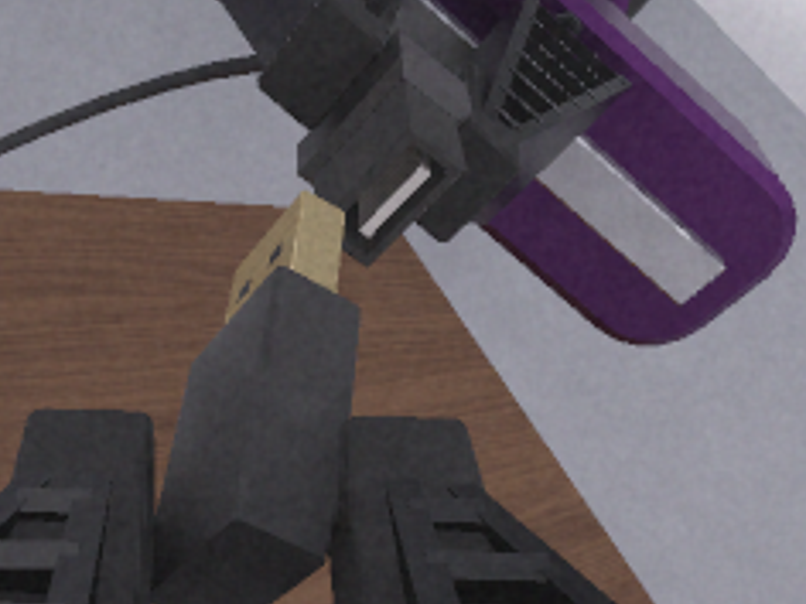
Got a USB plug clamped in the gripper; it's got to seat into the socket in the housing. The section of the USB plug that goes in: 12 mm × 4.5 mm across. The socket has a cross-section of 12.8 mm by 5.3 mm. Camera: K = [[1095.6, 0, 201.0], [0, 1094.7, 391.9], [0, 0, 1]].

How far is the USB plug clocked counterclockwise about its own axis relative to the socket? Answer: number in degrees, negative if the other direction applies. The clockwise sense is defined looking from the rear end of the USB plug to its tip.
6
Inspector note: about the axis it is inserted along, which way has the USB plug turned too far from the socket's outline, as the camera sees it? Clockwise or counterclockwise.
counterclockwise
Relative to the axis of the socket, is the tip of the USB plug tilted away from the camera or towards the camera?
Towards
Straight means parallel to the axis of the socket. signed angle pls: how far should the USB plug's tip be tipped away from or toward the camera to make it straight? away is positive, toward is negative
+11°
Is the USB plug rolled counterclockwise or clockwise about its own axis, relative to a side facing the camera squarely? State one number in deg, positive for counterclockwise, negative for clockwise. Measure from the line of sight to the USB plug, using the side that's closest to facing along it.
-25
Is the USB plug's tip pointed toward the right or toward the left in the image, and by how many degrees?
Toward the right, 5°
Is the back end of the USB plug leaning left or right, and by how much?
Left, 5°
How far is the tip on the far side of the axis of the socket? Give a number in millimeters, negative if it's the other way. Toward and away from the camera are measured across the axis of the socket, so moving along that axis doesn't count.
-5.1
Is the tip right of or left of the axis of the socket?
Left
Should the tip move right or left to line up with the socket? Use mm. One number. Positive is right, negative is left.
9.7
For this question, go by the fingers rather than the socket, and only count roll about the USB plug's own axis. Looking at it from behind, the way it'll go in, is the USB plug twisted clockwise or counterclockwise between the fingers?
clockwise
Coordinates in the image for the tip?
(288, 242)
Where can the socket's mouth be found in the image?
(388, 201)
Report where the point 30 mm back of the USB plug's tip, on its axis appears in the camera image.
(243, 509)
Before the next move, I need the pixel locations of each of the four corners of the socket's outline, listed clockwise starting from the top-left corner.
(411, 141), (449, 171), (366, 256), (329, 229)
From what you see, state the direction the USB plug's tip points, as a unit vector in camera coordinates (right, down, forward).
[0.16, -0.74, 0.66]
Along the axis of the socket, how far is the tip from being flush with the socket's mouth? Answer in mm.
17.3 mm
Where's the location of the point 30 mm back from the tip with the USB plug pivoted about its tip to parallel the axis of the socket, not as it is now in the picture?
(276, 453)
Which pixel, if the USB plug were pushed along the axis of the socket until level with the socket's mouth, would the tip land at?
(293, 161)
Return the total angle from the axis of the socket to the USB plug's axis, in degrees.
12°
